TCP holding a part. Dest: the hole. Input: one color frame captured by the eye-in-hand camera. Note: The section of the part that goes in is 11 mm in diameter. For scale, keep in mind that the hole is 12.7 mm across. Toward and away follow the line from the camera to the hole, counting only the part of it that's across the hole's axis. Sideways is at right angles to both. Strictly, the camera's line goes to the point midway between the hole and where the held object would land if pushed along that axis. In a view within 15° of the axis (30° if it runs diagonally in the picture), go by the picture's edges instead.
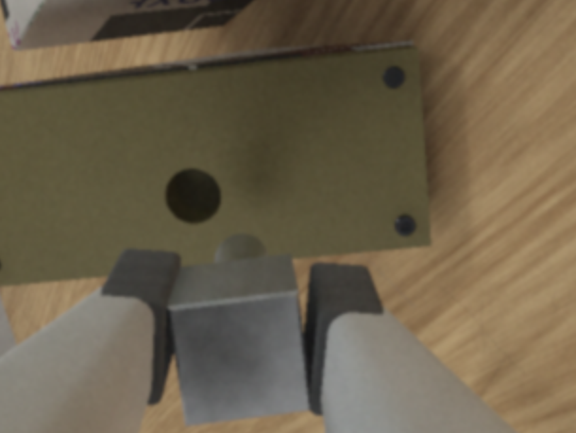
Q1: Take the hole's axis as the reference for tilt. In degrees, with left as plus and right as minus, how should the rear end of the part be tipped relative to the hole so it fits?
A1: +4°
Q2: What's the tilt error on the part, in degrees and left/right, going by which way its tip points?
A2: 4° left
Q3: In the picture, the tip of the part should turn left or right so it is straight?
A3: right
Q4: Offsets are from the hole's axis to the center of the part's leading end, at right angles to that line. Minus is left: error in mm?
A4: 15.1 mm
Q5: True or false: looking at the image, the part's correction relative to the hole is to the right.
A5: False
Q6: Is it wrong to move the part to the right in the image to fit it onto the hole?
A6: Yes
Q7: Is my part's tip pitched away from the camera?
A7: Yes.
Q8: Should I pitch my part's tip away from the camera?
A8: No.
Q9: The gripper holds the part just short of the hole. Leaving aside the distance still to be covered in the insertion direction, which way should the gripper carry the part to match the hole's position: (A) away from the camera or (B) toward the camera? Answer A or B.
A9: B
